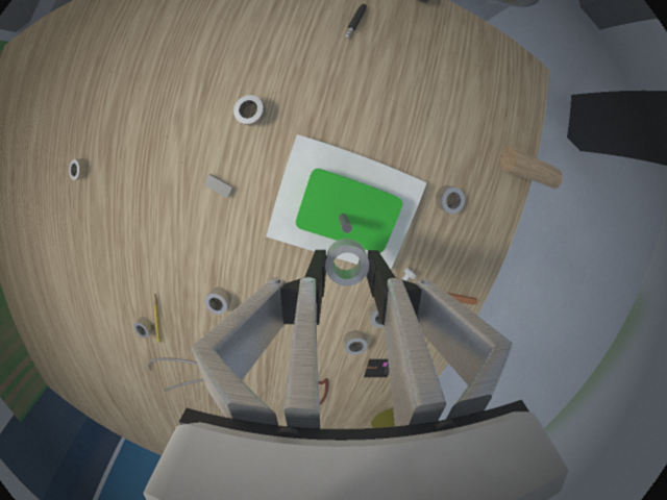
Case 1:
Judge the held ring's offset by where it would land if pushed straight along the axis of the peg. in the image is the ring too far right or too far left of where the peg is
too far left
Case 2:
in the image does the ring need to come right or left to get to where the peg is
right
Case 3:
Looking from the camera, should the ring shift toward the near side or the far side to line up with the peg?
Near side
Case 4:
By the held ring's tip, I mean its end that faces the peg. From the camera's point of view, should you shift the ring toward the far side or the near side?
The near side
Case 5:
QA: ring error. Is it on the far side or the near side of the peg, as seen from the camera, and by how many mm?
Far side, 16.7 mm
